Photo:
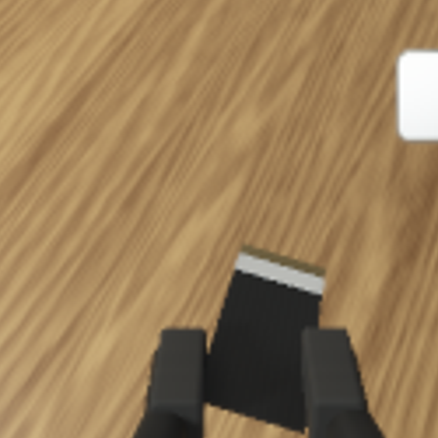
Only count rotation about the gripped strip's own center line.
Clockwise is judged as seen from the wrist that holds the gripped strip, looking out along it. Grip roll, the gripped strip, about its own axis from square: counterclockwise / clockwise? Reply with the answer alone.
Clockwise
